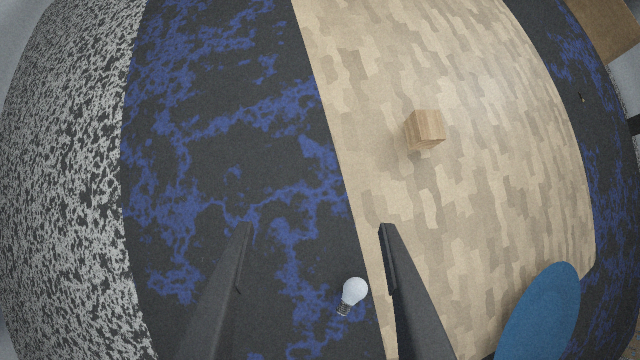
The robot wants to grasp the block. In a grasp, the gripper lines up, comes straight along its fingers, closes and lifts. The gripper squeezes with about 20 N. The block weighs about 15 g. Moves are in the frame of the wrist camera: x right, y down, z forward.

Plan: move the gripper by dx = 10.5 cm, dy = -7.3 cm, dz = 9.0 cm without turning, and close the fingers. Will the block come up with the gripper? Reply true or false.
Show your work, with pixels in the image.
Open fingertips: (393, 128) and (454, 133)
Their height above the table: 1.3 cm
Way in: clear.
The fingers overlap it by 2.5 cm from their tips.
Width at the pads: 2.8 cm
Once gripped, the pads press on it head-on.
Weight: about 15 g
Center of mass: (423, 130)
The pads can hold that.
Answer: true

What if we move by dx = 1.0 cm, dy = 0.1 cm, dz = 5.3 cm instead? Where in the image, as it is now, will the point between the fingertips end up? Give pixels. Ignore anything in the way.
(330, 214)

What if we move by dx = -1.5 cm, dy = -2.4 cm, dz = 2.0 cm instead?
(292, 181)

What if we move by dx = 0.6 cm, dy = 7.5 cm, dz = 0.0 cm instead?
(326, 342)

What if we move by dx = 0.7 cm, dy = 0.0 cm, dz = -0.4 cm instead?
(330, 229)
